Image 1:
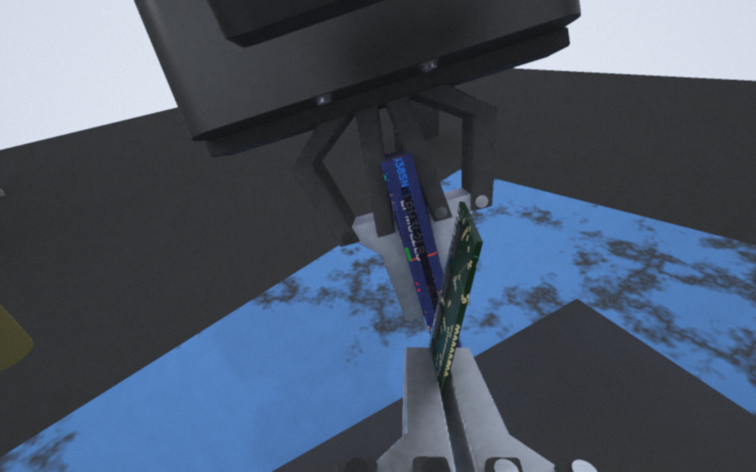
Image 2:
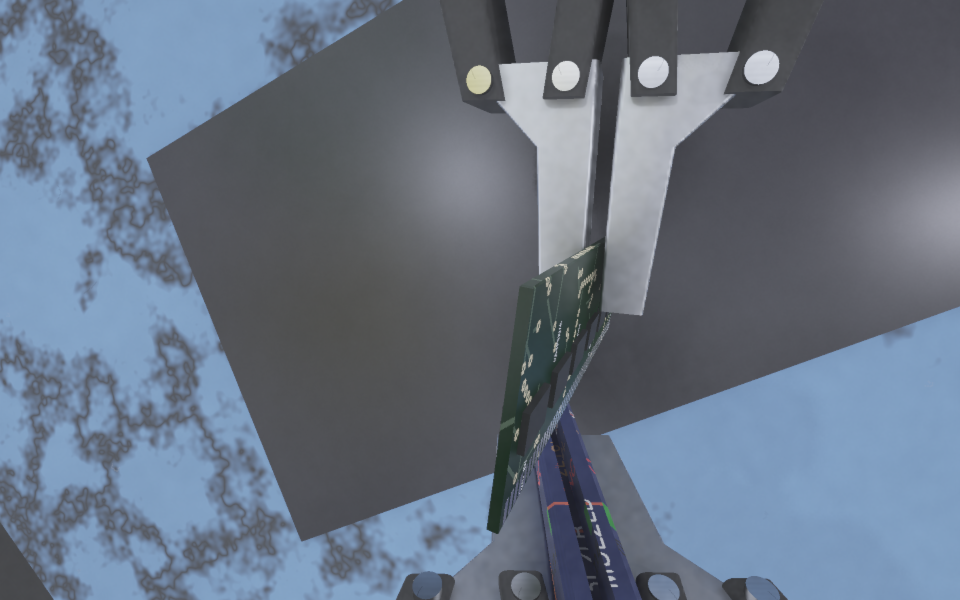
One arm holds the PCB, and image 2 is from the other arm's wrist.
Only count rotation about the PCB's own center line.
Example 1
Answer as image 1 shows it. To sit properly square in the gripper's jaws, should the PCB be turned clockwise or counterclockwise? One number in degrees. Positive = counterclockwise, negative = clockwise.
6
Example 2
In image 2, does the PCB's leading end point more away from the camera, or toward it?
away
